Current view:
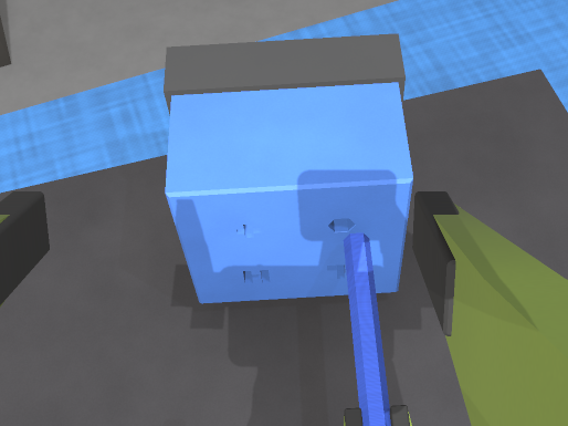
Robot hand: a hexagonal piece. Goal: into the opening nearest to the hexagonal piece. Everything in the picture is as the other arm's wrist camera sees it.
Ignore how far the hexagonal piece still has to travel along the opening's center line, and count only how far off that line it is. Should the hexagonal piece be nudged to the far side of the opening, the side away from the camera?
No
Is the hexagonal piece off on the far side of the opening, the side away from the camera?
Yes
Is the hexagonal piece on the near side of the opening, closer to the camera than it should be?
No
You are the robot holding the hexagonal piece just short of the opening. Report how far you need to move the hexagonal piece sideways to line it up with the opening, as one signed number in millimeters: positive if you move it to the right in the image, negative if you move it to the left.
-5.6 mm
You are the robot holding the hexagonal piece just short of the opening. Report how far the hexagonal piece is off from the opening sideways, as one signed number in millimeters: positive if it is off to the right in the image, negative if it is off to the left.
+5.6 mm
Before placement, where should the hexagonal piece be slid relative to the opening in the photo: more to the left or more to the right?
It should be slid more to the left.
